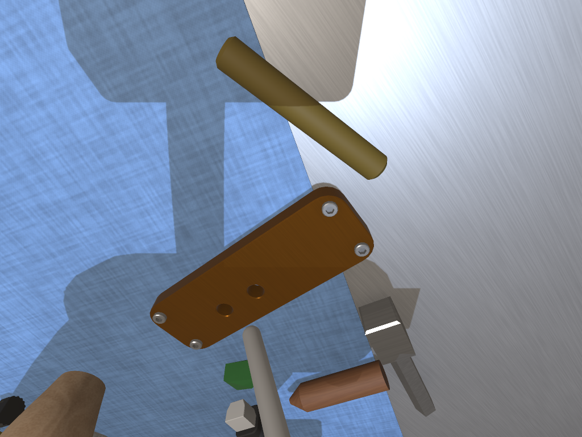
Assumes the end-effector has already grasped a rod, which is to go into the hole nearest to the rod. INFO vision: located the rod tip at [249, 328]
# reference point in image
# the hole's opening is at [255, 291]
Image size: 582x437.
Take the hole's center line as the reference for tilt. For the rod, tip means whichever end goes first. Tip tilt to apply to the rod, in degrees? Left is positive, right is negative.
-18°
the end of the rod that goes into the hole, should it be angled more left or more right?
right
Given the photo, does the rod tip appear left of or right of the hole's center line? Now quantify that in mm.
0 mm
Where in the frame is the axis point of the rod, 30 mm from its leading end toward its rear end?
[271, 414]
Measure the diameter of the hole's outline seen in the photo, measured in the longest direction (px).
17 px
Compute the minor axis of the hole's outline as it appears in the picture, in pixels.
13 px
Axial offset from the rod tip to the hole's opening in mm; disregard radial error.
18 mm
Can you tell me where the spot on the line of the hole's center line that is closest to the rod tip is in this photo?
[250, 328]
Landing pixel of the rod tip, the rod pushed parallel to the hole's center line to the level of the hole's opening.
[255, 291]
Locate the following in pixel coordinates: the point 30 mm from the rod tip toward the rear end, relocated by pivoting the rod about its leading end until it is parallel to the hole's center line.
[236, 419]
